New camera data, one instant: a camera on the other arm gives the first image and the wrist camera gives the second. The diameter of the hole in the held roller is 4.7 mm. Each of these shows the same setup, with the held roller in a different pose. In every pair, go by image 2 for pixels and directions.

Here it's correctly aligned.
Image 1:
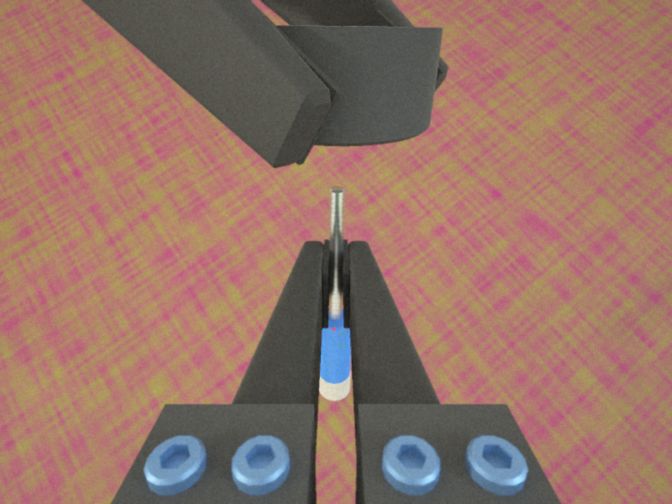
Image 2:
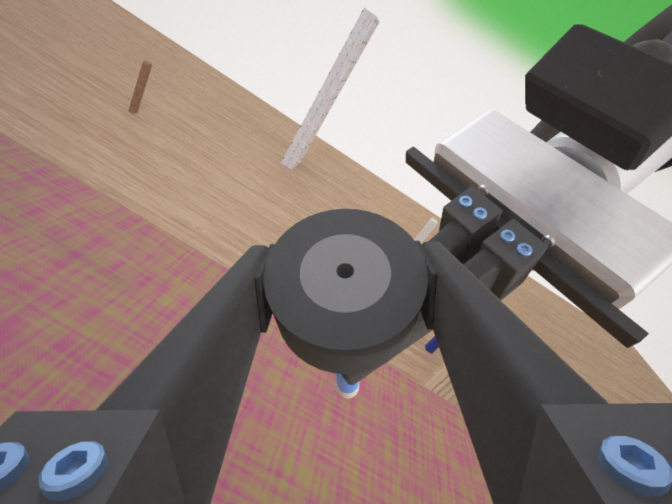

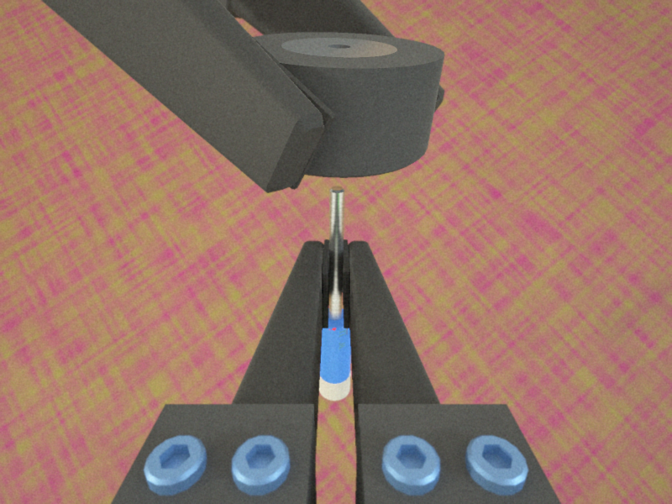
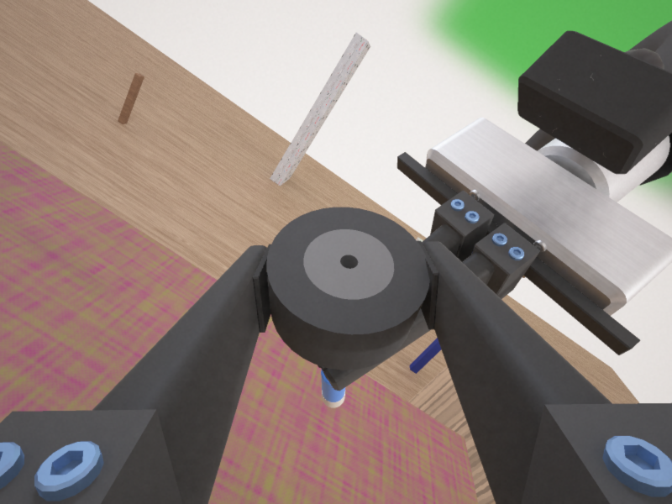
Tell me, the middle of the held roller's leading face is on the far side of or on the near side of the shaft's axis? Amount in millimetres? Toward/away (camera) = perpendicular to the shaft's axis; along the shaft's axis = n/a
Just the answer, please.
far side, 1.0 mm
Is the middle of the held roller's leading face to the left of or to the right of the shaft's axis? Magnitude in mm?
right, 1.9 mm

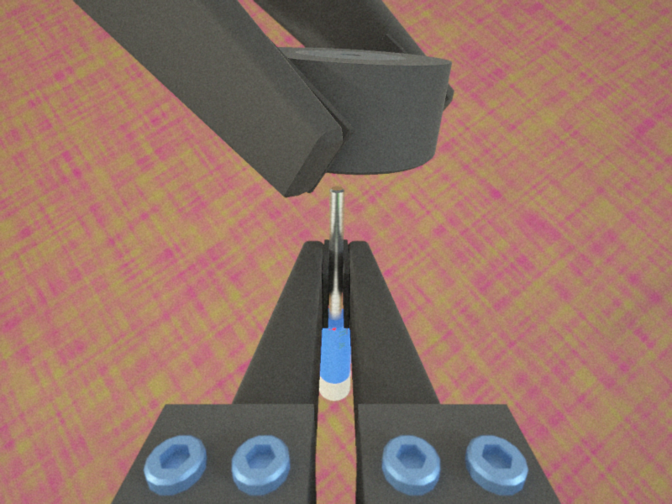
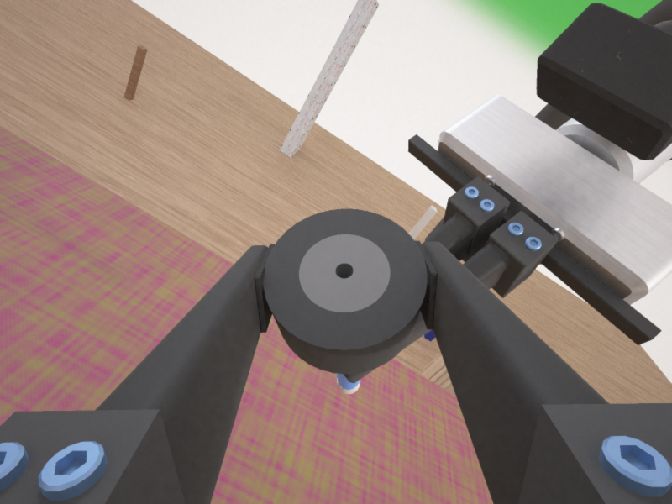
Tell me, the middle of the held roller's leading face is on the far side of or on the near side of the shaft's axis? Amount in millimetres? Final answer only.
far side, 2.0 mm
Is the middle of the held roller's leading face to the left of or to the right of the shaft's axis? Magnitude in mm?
left, 0.3 mm

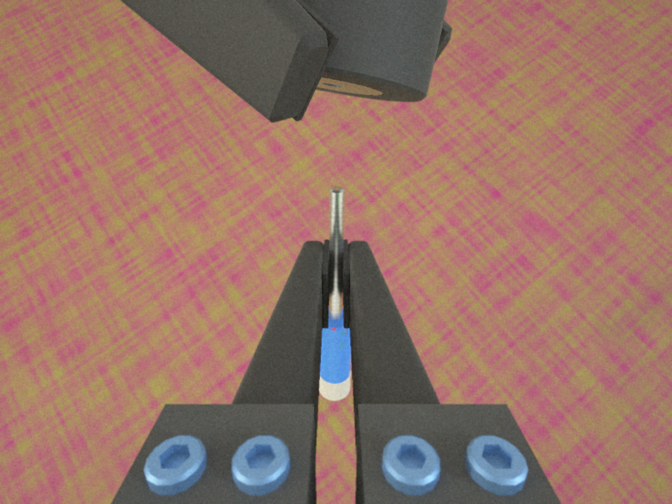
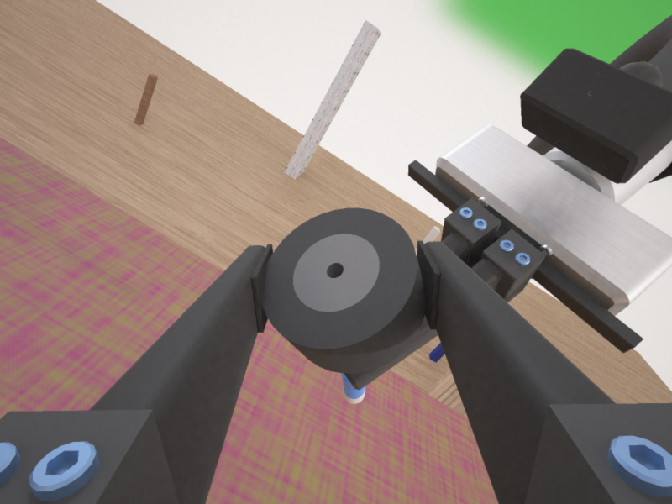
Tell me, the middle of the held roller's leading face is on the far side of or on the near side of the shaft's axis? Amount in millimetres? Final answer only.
near side, 1.4 mm
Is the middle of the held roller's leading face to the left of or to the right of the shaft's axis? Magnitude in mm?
right, 0.5 mm

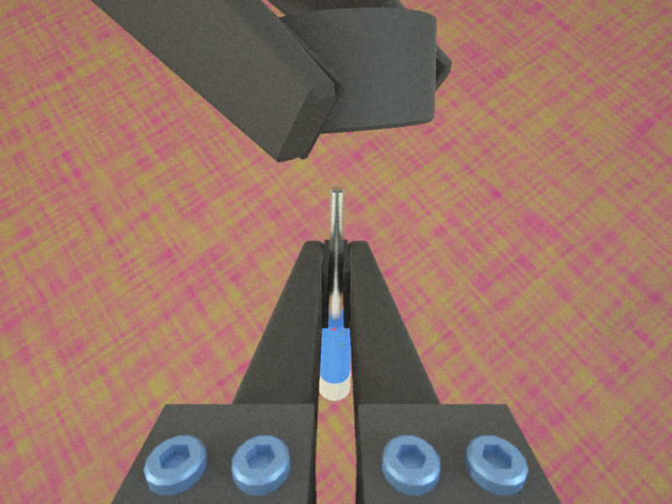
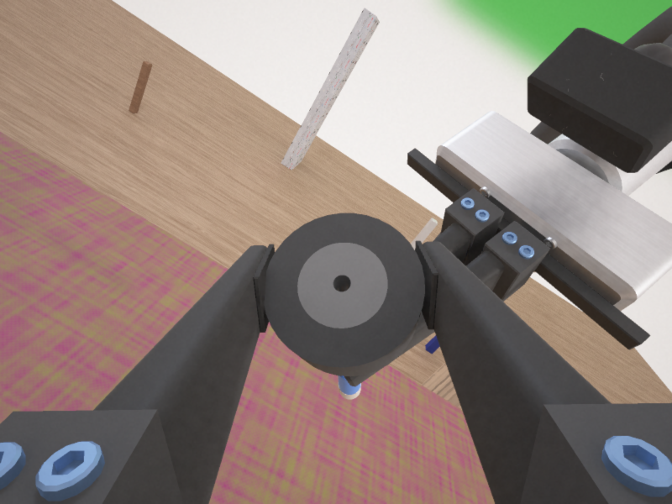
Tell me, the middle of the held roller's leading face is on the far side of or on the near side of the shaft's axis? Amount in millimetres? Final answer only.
far side, 1.1 mm
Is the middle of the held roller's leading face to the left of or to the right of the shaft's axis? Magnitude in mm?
0.0 mm

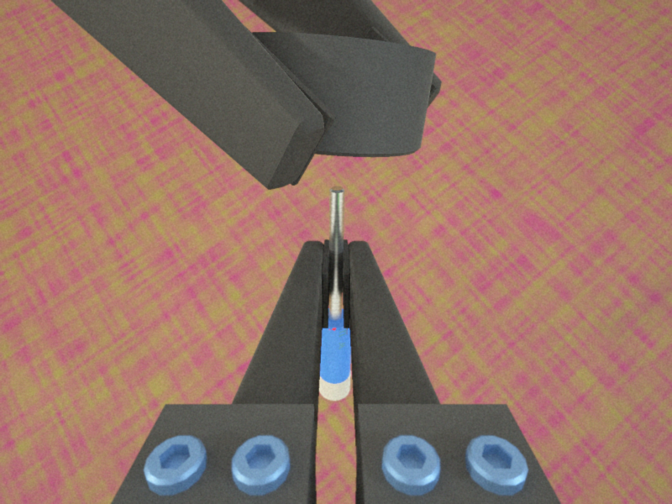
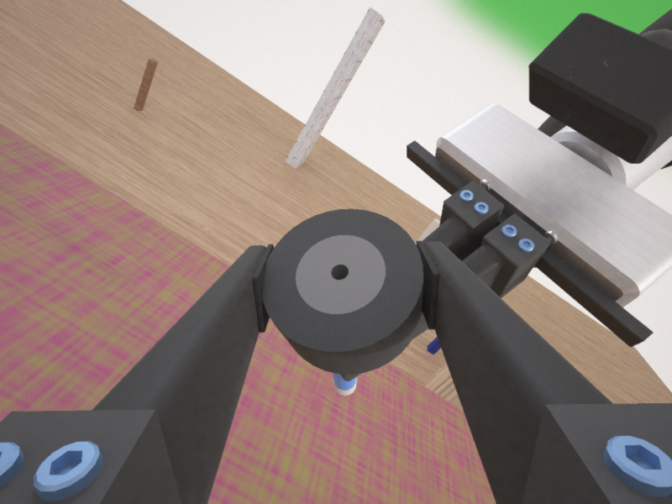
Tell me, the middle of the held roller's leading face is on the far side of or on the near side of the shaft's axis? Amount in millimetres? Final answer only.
near side, 0.5 mm
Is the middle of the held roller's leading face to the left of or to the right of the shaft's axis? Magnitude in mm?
right, 2.7 mm
